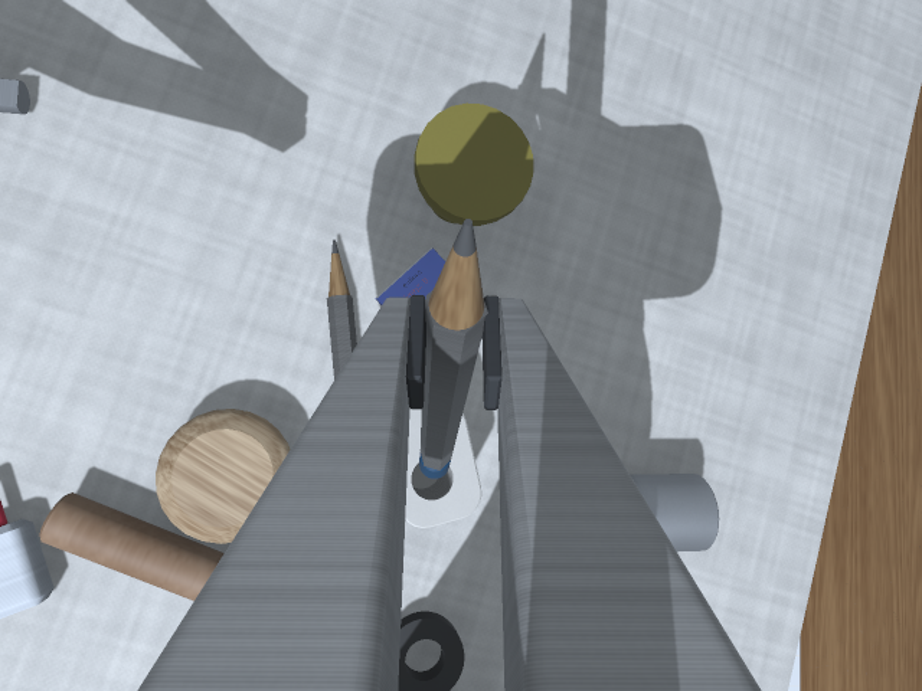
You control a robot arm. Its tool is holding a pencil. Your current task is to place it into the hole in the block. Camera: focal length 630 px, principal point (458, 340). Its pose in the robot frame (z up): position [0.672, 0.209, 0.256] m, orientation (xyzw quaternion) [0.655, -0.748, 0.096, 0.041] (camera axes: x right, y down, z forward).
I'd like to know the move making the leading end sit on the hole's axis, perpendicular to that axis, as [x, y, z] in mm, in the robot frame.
[-5.7, 0.4, 0.0]
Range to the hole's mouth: 22.3 cm
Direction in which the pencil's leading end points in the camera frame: [-0.06, 0.38, 0.92]
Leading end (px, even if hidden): (434, 464)
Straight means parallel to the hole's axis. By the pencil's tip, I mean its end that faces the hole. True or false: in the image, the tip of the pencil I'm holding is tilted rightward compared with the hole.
True
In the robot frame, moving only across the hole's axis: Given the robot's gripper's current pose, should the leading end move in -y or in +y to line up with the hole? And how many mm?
+y, 0.4 mm
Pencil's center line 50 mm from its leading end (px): (439, 425)
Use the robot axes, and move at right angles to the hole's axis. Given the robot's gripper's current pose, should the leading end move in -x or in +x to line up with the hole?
-x
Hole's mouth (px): (432, 478)
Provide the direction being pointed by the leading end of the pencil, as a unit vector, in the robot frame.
[-0.31, -0.07, -0.95]
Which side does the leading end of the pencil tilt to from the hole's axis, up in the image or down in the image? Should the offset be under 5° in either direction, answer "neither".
Down
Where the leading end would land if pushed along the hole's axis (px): (431, 462)
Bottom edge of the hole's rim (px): (432, 500)
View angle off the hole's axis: 11°
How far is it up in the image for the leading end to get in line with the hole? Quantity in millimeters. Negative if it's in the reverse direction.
-5.6
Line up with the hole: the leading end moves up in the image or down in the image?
Down
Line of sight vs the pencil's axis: 12°
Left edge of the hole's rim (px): (411, 479)
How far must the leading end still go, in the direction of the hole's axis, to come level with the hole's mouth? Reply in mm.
Unclear when looking along the axis: probably 0 to 18 mm. A side view would help.
